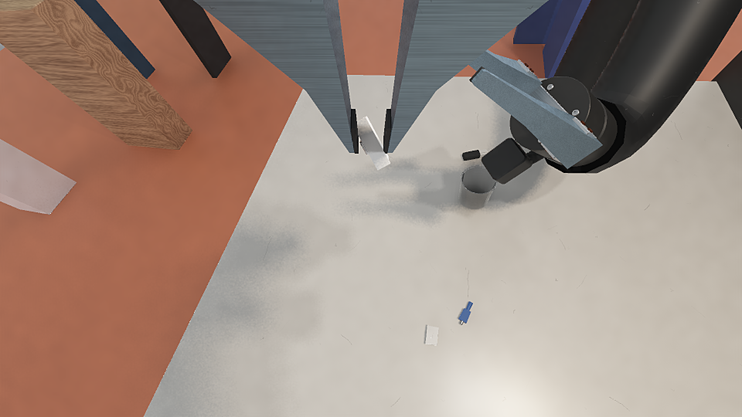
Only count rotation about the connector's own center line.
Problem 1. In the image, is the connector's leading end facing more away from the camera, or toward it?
Away
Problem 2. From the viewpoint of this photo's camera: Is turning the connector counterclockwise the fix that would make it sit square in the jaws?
No
